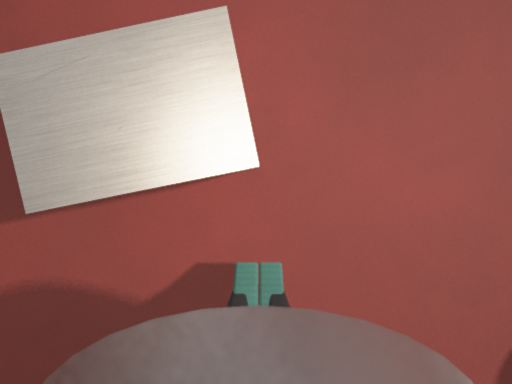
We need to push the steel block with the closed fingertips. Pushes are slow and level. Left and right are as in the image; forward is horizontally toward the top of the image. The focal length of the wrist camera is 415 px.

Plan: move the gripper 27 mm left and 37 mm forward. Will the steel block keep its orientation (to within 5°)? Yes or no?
Yes

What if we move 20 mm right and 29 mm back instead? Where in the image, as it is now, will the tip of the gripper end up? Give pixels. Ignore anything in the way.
(325, 376)
